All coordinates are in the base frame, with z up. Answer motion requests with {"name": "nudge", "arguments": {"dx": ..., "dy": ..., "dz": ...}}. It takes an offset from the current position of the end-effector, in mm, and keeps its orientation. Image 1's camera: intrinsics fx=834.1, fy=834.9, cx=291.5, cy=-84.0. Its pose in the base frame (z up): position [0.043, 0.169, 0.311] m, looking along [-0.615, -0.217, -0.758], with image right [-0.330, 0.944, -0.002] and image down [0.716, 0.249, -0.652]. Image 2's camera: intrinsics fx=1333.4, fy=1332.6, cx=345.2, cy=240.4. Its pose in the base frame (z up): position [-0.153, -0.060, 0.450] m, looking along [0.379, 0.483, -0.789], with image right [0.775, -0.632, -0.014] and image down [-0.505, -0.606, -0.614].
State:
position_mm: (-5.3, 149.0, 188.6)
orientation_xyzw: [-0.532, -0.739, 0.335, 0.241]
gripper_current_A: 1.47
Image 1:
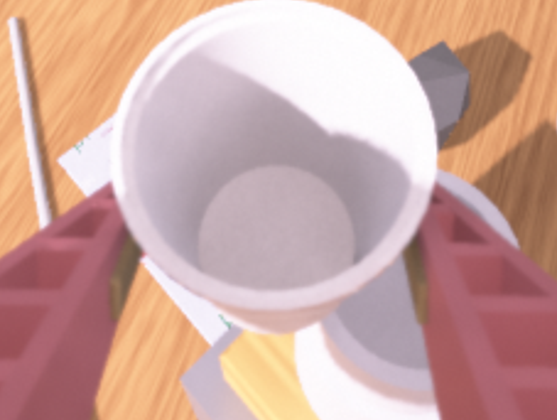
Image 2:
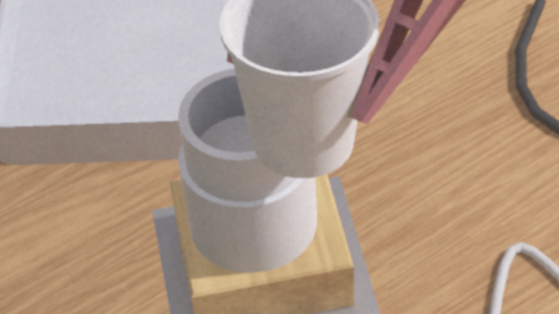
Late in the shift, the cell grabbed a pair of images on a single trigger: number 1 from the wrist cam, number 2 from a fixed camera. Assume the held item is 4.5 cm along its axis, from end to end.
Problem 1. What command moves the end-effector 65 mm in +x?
{"name": "nudge", "arguments": {"dx": 65.0, "dy": 0.0, "dz": 0.0}}
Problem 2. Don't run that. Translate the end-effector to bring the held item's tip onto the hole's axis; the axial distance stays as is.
{"name": "nudge", "arguments": {"dx": -5.0, "dy": 23.5, "dz": 0.0}}
